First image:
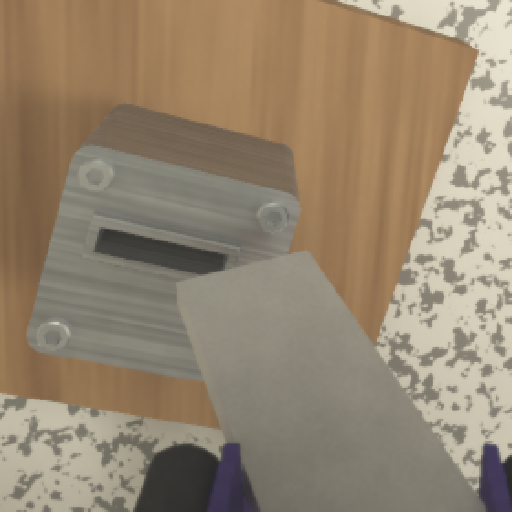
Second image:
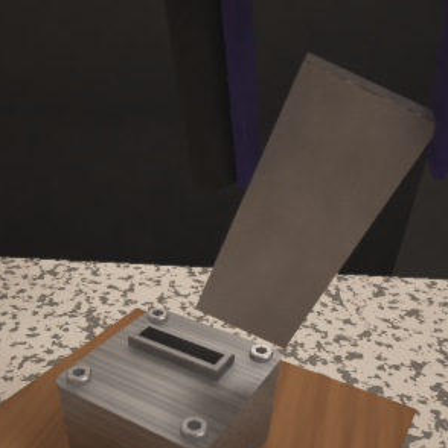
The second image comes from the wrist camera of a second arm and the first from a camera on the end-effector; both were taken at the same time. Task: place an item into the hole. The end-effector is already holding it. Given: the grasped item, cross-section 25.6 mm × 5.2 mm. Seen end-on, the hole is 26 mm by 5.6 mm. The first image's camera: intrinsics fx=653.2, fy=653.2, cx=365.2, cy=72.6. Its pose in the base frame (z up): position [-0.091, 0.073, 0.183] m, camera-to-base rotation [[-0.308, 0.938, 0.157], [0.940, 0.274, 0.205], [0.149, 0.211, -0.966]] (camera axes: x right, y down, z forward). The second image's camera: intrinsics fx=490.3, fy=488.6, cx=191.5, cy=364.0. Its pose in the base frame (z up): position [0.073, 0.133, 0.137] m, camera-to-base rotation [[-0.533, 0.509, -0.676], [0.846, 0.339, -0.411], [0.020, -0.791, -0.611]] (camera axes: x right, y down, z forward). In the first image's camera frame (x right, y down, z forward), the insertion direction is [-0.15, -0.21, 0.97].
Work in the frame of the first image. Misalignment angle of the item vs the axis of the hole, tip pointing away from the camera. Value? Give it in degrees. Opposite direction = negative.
-4

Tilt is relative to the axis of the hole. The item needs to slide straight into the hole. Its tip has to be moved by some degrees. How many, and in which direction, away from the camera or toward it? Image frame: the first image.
4 degrees, away from the camera.

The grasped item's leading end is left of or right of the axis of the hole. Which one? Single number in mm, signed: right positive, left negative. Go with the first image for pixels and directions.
16.6

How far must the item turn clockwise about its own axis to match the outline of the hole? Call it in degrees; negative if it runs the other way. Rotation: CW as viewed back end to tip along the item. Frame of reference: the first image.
17

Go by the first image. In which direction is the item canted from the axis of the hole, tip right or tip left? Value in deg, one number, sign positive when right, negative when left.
-20

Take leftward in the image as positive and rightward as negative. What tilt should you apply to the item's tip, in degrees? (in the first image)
-20°
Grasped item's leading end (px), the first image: (244, 275)
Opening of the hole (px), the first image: (161, 253)
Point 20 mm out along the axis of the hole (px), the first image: (144, 308)
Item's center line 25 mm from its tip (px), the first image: (292, 367)
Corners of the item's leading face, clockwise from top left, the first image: (176, 281), (307, 249), (306, 271), (177, 304)
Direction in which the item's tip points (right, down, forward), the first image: [-0.46, -0.33, 0.83]
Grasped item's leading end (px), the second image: (241, 323)
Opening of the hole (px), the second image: (180, 344)
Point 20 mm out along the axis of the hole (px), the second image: (180, 281)
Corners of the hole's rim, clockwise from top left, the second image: (137, 334), (148, 326), (224, 354), (214, 365)
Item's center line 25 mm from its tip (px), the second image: (282, 249)
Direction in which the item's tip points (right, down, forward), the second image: [-0.30, 0.60, 0.74]
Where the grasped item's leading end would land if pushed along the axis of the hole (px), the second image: (238, 355)
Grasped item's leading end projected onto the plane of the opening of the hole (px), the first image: (246, 250)
